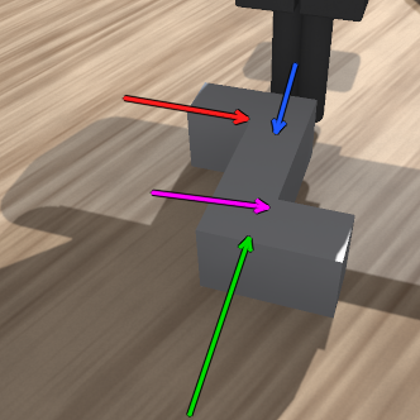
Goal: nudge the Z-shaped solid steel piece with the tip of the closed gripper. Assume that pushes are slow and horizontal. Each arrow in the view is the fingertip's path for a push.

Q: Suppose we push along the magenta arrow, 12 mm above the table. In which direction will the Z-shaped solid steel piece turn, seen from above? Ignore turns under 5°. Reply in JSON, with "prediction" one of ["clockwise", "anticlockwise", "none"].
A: {"prediction": "anticlockwise"}
